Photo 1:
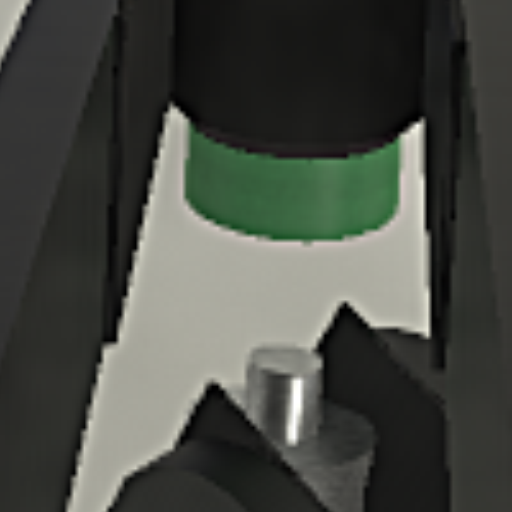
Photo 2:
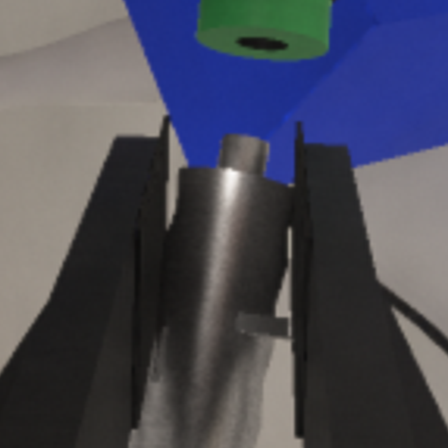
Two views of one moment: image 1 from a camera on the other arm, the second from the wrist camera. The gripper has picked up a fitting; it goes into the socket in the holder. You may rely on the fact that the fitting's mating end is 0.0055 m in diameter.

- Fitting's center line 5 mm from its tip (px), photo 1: (279, 427)
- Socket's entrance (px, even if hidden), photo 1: (291, 196)

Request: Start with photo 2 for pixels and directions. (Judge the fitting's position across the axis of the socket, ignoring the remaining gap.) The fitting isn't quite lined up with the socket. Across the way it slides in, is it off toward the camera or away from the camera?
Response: toward

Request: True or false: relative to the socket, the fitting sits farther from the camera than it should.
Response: False
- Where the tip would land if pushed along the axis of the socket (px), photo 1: (293, 203)
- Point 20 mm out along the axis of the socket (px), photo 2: (246, 216)

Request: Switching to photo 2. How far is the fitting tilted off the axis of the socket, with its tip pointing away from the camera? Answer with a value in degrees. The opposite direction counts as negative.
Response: 1

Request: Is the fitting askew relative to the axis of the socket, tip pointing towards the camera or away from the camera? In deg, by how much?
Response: Away, 1°
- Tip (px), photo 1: (286, 359)

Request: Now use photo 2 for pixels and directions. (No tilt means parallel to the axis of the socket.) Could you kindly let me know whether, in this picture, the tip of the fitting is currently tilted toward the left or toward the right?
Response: The tip is tilted toward the right.

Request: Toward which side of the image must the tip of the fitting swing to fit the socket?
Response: Left
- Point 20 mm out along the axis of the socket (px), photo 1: (277, 462)
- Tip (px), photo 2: (246, 139)

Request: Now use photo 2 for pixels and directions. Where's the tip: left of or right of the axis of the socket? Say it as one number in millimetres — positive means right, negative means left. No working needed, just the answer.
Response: -1
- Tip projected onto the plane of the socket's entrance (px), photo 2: (255, 41)
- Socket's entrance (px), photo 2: (261, 43)
